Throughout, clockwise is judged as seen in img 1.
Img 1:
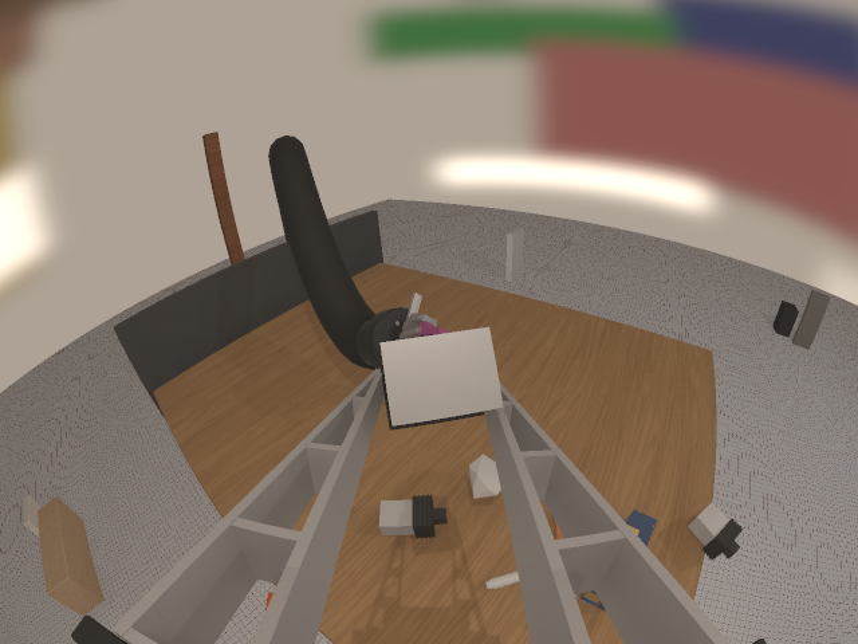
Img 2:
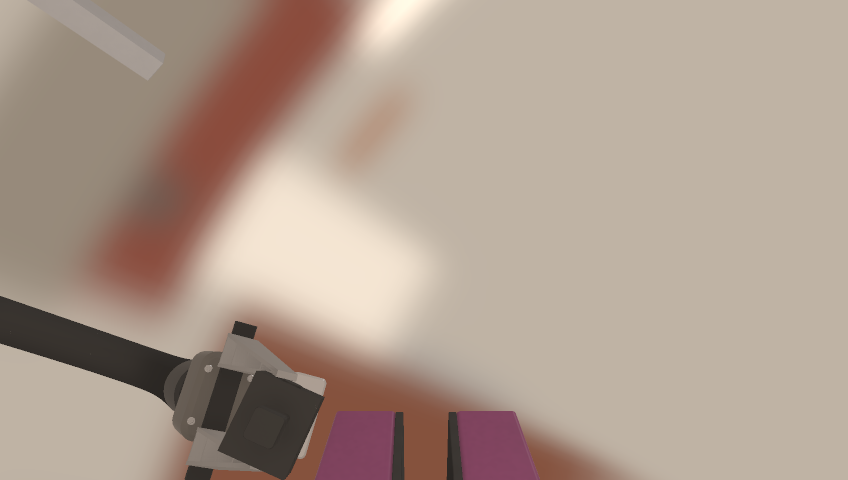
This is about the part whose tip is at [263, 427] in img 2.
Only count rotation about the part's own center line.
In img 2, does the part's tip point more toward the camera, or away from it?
Toward
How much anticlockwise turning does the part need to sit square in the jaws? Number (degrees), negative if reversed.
-11
